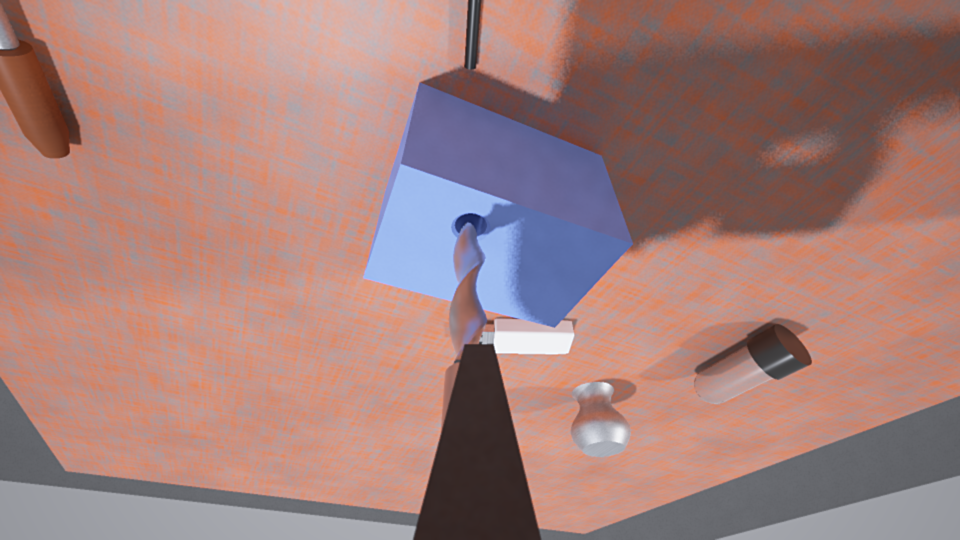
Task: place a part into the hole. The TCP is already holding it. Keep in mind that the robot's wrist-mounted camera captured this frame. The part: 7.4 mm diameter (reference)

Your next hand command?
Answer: Tilt the part's tail end 5 degrees away from the camera, pivoting on its leading end. Then guide it straight in.
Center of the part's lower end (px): (470, 235)
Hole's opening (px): (470, 227)
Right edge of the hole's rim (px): (487, 228)
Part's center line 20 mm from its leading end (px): (468, 294)
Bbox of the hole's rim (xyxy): [454, 215, 487, 239]
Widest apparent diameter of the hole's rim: 32 px
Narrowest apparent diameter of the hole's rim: 24 px
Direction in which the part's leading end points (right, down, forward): [0.00, -0.66, 0.75]
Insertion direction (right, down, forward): [0.00, -0.73, 0.69]
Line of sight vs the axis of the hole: 41 degrees
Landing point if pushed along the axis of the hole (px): (470, 228)
